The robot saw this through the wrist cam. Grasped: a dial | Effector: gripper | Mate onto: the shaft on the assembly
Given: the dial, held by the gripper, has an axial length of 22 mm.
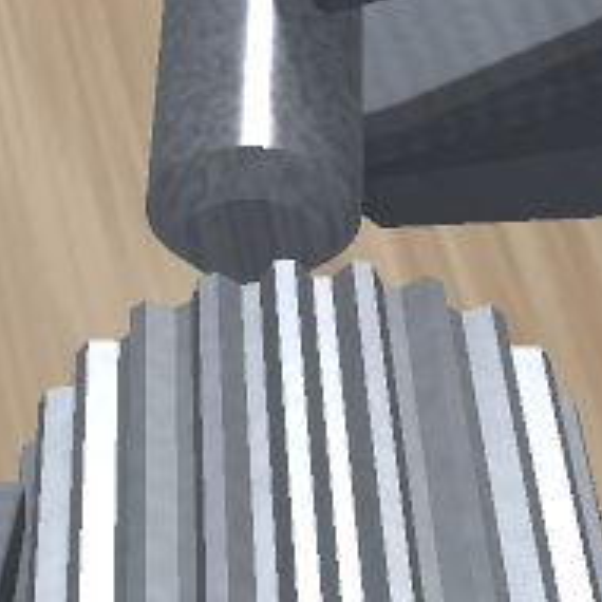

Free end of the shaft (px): (252, 243)
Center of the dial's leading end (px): (303, 482)
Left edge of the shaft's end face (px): (179, 240)
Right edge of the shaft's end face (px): (325, 246)
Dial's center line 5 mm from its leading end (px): (311, 584)
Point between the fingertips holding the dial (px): (325, 590)
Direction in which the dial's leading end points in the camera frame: [-0.05, -0.47, 0.88]
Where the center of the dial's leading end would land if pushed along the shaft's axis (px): (309, 243)
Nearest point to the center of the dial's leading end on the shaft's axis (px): (241, 482)
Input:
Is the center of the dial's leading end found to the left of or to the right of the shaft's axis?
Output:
Right
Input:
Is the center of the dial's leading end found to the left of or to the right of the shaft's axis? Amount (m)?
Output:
0.0023 m right
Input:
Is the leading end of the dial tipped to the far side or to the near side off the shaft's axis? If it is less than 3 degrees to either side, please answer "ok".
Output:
Far side
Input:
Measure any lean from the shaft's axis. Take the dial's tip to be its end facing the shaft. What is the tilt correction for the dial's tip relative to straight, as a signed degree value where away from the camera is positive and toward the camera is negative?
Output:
-15°
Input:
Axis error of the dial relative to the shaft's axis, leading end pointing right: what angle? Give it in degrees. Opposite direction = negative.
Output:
-4
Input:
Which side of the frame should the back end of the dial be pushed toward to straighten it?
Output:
Left
